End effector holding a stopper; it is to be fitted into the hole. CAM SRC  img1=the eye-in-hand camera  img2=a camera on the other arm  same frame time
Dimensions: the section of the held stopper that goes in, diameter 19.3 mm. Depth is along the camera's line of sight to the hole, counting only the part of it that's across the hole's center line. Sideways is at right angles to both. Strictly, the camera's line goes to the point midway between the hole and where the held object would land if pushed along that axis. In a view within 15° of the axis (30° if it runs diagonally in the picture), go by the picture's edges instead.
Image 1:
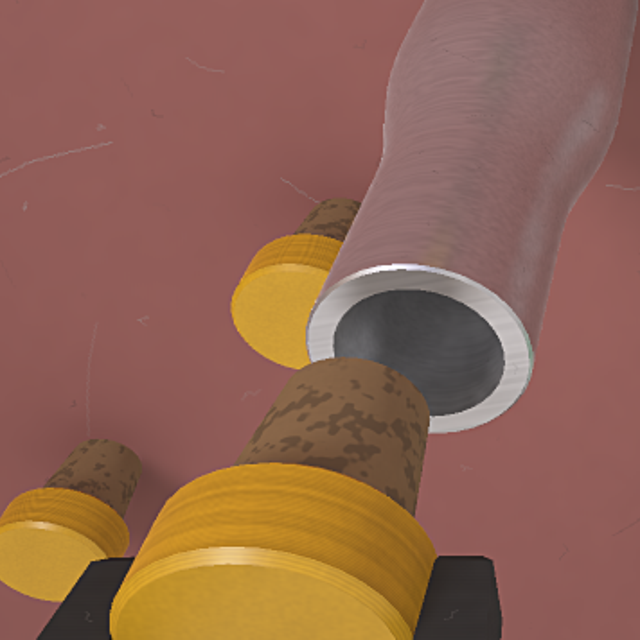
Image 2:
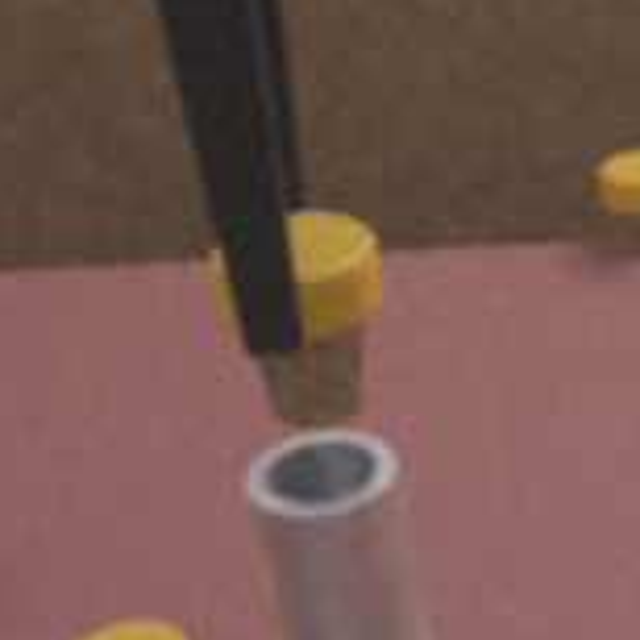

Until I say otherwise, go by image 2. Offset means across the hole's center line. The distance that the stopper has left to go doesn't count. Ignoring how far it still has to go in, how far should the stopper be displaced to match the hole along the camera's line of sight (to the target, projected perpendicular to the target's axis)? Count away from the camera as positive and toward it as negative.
-4.2 mm
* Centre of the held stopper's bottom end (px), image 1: (356, 411)
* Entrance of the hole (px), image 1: (419, 355)
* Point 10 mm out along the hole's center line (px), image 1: (399, 415)
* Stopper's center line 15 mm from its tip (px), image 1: (315, 518)
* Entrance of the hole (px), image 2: (320, 470)
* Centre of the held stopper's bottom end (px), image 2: (319, 405)
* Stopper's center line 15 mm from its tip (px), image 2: (306, 329)
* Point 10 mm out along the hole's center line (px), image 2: (312, 421)
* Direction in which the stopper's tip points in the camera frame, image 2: [0.08, 0.82, 0.57]
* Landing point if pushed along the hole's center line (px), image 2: (328, 456)
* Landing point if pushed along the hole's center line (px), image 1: (380, 347)
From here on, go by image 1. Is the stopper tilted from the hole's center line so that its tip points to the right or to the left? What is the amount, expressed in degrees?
0 degrees
